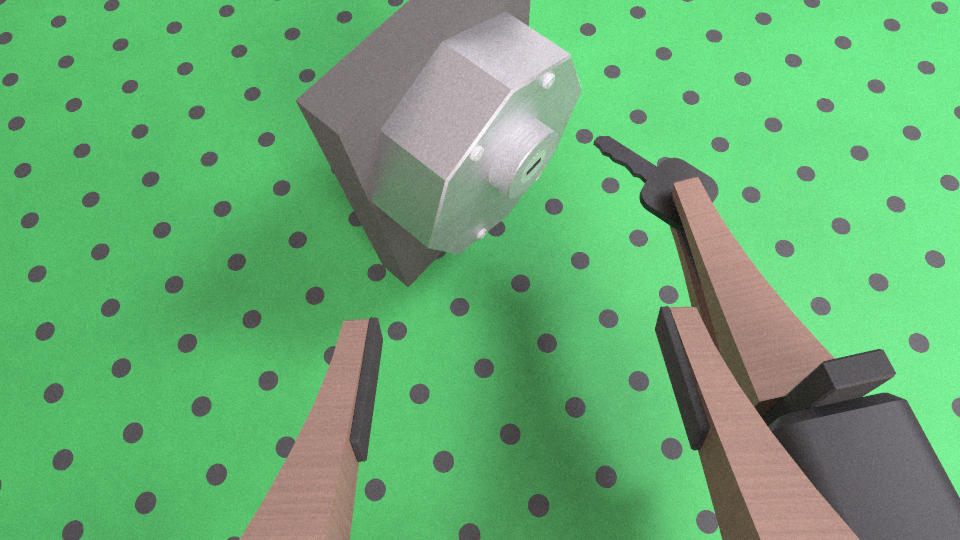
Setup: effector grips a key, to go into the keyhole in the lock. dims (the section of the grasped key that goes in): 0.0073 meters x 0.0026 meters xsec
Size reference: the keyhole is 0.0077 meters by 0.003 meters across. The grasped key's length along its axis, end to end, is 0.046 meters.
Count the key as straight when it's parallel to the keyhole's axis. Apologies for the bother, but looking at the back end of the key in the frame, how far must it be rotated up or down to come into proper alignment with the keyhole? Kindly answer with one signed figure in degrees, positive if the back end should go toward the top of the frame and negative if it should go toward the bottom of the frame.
-2°
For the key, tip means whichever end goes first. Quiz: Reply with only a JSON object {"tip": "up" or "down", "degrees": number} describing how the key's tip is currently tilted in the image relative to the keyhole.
{"tip": "down", "degrees": 2}
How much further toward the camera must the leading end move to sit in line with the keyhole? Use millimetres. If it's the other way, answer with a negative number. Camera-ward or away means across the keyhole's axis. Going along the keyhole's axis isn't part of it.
20
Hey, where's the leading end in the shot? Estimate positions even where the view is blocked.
(595, 140)
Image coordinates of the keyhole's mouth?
(533, 166)
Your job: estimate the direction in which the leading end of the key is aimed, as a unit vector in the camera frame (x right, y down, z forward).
[-0.78, -0.58, 0.23]
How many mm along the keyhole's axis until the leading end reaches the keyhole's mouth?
8 mm
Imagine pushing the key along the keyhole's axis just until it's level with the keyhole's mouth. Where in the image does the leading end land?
(578, 128)
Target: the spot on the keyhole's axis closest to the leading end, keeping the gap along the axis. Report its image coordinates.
(551, 179)
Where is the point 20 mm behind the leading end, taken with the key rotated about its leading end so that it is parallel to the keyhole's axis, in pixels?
(640, 171)
